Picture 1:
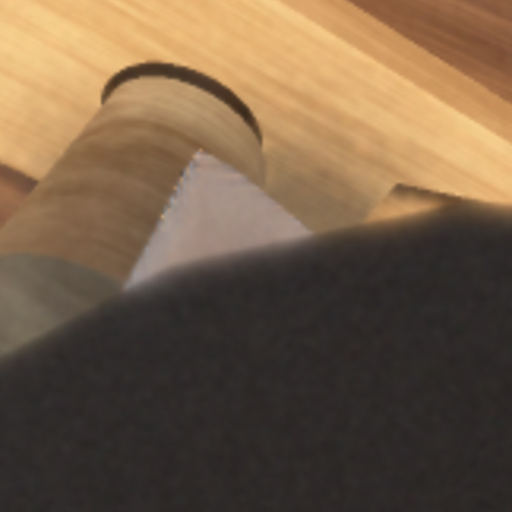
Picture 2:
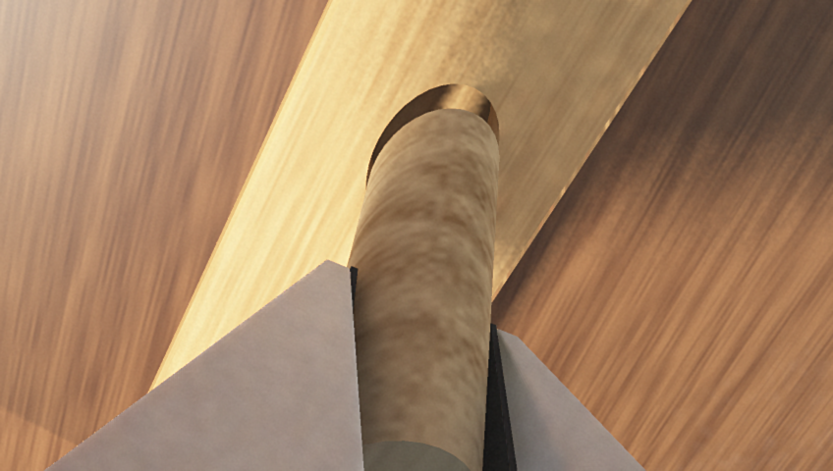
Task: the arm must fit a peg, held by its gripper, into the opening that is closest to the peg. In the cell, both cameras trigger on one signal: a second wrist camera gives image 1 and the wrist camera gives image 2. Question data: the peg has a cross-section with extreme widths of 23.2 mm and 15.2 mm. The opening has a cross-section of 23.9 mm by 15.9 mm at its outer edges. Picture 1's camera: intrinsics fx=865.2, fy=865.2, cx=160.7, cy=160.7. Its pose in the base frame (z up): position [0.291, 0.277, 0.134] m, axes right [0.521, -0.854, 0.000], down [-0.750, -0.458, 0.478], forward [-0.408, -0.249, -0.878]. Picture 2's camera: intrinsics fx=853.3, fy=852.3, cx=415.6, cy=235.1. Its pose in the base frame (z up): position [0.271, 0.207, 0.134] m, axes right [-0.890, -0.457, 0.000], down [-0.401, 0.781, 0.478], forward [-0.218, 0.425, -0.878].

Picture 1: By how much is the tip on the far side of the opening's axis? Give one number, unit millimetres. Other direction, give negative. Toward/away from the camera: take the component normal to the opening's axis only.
-0.1
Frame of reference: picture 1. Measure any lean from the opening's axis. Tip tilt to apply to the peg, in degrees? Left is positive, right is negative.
+10°
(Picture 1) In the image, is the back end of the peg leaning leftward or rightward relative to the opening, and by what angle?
Leftward, 10°
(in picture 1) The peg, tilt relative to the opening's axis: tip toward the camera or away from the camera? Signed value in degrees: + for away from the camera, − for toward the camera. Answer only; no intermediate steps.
+8
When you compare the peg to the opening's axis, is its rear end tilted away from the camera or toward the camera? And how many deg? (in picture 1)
toward, 8°
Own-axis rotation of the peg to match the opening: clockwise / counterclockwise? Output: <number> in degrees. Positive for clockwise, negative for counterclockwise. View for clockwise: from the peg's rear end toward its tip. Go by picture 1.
+1
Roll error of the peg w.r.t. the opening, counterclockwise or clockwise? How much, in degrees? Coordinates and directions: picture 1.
counterclockwise, 1°
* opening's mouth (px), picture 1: (182, 125)
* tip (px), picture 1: (185, 144)
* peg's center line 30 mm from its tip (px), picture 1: (136, 249)
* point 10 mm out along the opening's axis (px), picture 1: (184, 160)
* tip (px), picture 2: (431, 180)
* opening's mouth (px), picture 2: (431, 164)
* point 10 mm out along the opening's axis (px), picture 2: (433, 196)
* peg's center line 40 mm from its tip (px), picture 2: (391, 434)
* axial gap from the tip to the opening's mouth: 5.8 mm
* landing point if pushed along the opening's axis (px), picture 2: (430, 162)
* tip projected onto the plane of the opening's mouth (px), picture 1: (184, 124)
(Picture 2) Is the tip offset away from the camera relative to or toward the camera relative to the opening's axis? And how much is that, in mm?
toward, 0.2 mm
